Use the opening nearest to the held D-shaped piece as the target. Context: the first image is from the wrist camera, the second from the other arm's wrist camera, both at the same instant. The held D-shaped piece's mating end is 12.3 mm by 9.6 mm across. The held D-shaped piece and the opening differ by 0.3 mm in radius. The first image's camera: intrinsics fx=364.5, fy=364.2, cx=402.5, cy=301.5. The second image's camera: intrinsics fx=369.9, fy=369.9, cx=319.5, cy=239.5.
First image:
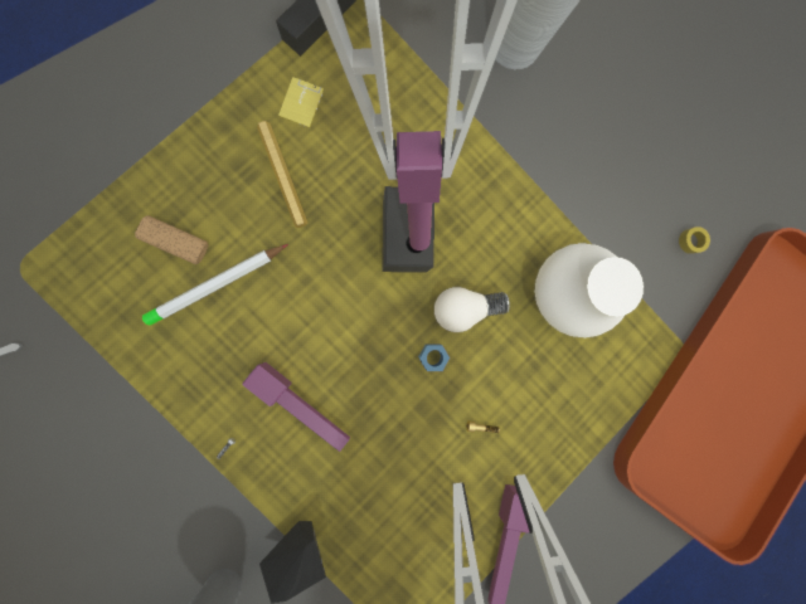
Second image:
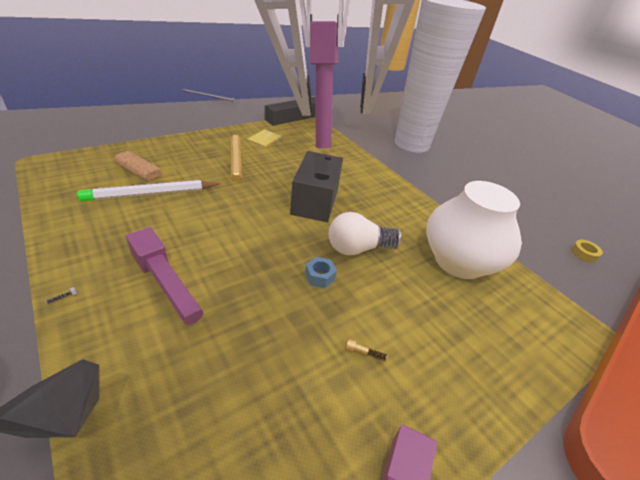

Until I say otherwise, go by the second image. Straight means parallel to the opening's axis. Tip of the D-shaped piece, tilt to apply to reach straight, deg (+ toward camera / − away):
-14°
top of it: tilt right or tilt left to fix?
right
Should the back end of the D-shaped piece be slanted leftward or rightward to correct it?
It should be slanted rightward.
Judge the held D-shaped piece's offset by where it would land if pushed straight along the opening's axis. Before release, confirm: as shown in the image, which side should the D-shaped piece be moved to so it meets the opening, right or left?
Right
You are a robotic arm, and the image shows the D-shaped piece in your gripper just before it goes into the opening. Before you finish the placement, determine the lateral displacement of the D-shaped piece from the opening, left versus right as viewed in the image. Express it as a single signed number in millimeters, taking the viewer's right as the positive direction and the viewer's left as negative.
-1.5 mm
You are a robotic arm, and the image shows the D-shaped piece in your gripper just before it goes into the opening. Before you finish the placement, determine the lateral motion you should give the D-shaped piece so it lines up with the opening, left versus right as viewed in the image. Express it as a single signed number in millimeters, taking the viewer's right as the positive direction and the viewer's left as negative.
+1.5 mm
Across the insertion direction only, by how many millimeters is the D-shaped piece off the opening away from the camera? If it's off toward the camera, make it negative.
-3.9 mm
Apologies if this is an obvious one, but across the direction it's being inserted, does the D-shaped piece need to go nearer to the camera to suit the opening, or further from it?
further
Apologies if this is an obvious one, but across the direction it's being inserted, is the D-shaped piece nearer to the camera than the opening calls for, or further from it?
nearer
